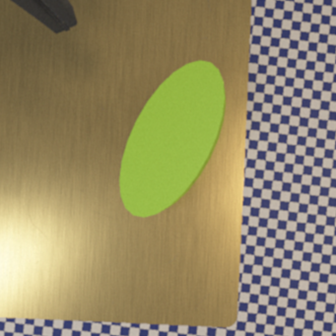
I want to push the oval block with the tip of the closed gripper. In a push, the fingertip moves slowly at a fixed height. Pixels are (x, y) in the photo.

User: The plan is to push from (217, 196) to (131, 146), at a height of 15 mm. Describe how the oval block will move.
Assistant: It slides, and turns clockwise by about 50° (seen from above).

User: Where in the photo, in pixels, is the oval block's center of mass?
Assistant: (175, 140)

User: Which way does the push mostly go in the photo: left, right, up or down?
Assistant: left
